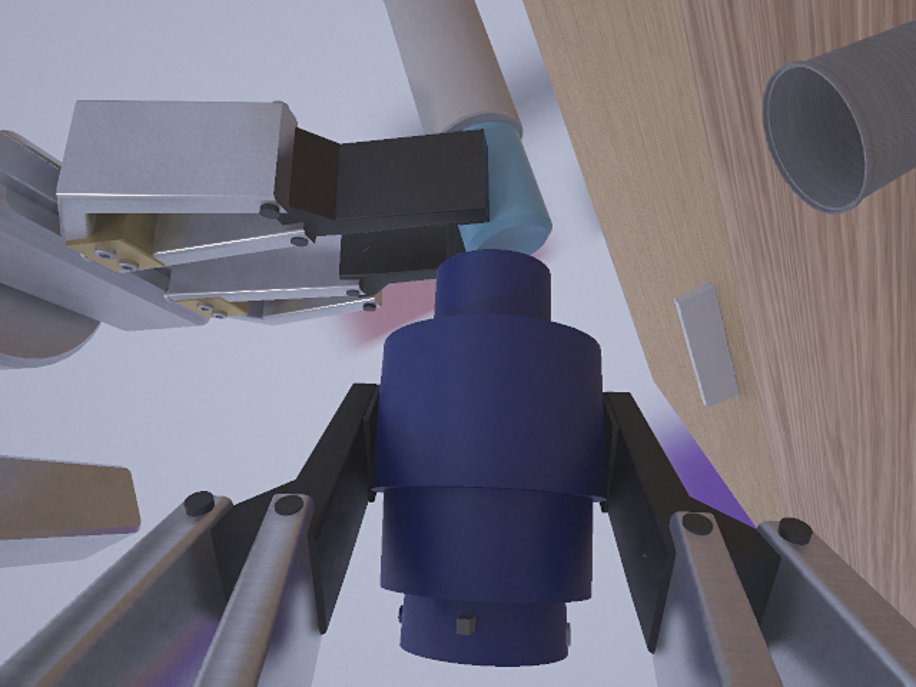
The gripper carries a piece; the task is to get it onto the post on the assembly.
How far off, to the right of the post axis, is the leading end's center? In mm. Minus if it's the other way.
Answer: -7.0
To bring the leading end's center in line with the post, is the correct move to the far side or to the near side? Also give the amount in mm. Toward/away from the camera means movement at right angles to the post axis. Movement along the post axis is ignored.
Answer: far side, 6.1 mm
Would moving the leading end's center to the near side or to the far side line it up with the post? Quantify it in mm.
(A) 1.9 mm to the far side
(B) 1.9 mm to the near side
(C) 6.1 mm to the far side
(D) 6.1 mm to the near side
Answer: C
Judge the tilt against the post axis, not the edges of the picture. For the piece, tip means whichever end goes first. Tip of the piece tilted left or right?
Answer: Right
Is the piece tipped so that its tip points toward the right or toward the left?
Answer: Its tip points toward the right.
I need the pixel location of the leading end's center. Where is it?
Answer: x=493, y=275
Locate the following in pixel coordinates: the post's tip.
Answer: x=511, y=246
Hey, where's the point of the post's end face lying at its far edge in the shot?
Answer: x=515, y=261
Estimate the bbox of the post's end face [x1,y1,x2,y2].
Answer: [475, 224, 547, 265]
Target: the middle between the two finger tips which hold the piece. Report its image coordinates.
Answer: x=488, y=427
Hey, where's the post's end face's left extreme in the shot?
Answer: x=476, y=258
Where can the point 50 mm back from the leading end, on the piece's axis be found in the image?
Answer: x=487, y=473
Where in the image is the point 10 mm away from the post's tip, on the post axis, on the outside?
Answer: x=522, y=278
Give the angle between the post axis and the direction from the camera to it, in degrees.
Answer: 64°
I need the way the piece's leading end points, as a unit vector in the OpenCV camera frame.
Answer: [0.04, -0.95, 0.32]
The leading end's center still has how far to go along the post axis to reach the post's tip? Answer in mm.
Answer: 9.2 mm
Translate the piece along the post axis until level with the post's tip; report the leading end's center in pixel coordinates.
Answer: x=483, y=245
